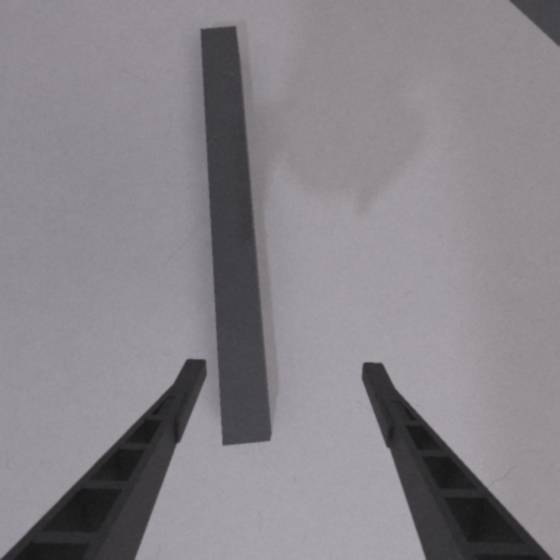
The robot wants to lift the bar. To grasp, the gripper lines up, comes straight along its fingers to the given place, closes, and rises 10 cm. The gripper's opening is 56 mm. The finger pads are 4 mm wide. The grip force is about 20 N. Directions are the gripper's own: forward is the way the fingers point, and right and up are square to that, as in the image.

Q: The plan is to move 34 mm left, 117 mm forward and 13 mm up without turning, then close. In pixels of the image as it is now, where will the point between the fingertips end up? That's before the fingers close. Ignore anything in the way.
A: (233, 262)

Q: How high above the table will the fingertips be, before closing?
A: 6 mm

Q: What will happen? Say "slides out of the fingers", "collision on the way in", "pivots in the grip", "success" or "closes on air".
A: success
